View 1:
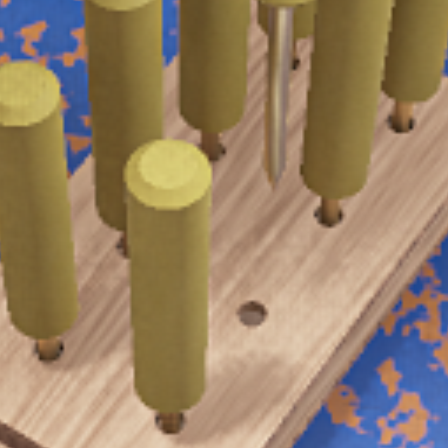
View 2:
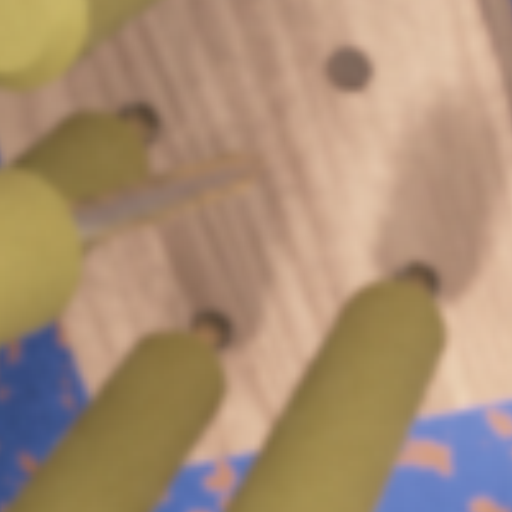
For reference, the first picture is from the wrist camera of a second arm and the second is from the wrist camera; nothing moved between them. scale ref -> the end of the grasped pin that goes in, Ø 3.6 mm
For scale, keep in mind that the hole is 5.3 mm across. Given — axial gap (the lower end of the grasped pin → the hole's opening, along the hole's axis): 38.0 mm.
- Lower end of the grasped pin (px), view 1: (273, 189)
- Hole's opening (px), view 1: (252, 314)
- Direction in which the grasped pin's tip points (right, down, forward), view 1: [-0.03, 0.60, 0.80]
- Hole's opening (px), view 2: (349, 69)
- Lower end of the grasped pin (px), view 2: (264, 161)
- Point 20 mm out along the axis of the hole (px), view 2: (303, 123)
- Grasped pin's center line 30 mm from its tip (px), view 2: (89, 222)
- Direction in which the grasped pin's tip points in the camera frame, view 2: [0.28, -0.23, 0.93]
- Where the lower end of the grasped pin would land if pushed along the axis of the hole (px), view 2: (358, 51)
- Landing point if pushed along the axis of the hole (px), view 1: (264, 312)
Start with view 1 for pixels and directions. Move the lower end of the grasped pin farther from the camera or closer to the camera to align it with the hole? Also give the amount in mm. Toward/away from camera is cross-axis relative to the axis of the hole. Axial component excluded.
Closer, 1 mm
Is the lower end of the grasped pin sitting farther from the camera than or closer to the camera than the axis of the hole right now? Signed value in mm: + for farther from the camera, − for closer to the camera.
1
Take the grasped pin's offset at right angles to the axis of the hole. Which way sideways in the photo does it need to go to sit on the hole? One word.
left
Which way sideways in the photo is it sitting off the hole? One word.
right
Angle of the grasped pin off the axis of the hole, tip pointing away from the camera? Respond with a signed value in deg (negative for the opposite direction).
-13.9
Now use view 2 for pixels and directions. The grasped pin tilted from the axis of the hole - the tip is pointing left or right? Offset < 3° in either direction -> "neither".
Right
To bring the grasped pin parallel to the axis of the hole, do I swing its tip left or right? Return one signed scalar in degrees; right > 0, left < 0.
-10.6
